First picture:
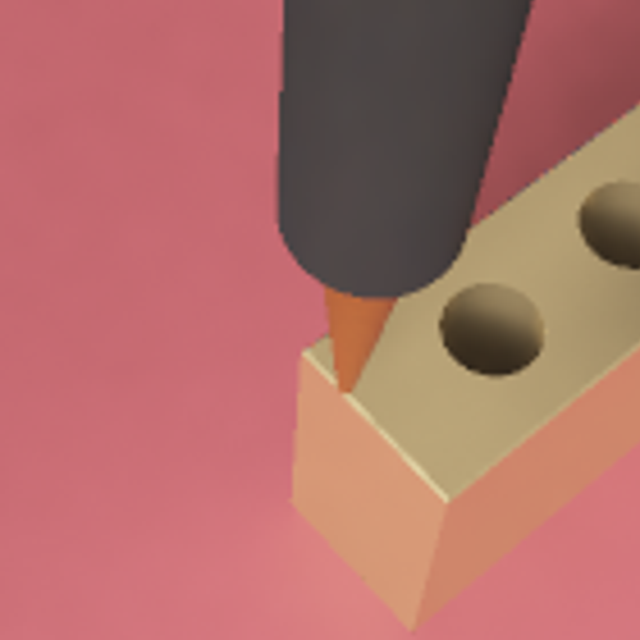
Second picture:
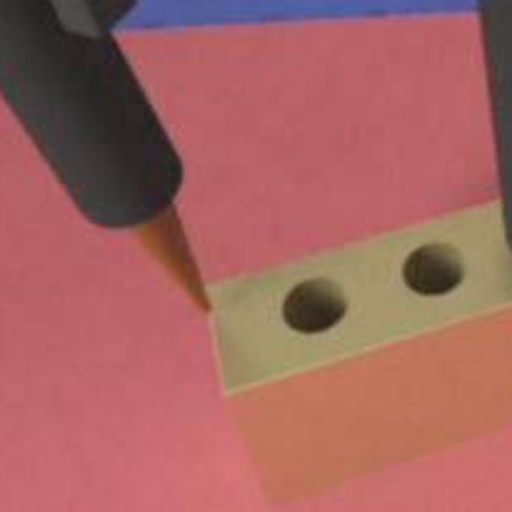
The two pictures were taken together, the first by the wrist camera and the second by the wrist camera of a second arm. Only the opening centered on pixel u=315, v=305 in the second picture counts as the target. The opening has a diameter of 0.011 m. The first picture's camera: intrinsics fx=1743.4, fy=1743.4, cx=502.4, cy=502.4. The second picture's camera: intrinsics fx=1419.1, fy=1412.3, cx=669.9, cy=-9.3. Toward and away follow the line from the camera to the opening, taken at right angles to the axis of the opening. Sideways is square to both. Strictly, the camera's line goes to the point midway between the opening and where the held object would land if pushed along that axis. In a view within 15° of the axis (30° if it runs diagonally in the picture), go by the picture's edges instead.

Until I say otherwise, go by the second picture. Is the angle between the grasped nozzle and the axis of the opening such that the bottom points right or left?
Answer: right
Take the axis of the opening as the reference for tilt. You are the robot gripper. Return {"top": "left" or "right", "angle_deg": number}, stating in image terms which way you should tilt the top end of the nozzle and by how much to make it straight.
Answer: {"top": "right", "angle_deg": 5}
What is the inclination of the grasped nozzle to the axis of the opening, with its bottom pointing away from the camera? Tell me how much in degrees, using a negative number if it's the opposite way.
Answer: +5
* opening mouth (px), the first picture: (492, 329)
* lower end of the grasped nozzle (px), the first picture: (346, 384)
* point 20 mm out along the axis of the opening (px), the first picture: (520, 225)
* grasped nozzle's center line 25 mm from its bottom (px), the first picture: (362, 282)
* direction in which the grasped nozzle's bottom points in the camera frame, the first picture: [-0.14, 0.29, 0.95]
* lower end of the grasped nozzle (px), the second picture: (206, 309)
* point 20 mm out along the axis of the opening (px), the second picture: (294, 233)
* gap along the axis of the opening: 2 mm
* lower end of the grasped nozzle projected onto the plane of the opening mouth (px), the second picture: (209, 316)
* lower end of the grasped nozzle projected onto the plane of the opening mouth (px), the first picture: (345, 394)
